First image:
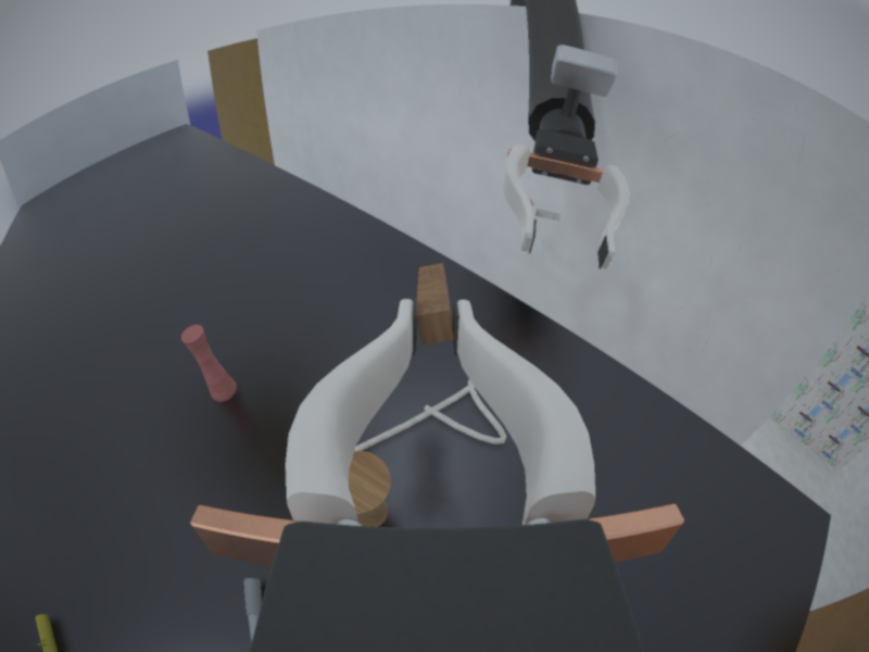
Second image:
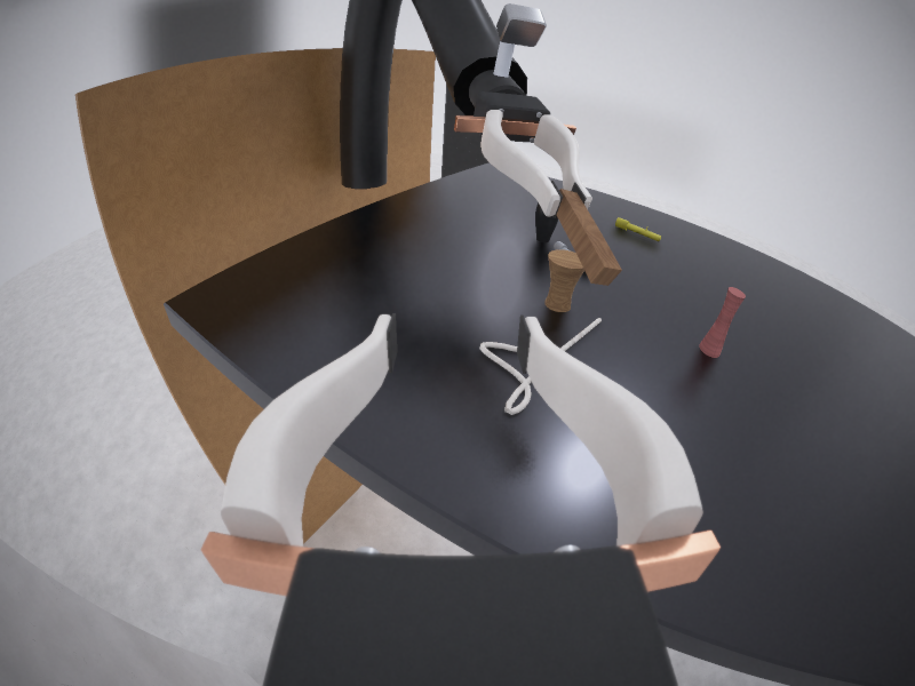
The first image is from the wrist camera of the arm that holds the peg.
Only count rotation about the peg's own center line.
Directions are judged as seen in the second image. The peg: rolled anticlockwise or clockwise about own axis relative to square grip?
clockwise
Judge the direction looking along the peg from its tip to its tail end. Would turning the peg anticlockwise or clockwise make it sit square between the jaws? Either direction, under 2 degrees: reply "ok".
anticlockwise
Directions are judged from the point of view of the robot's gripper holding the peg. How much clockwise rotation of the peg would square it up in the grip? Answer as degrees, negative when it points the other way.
12
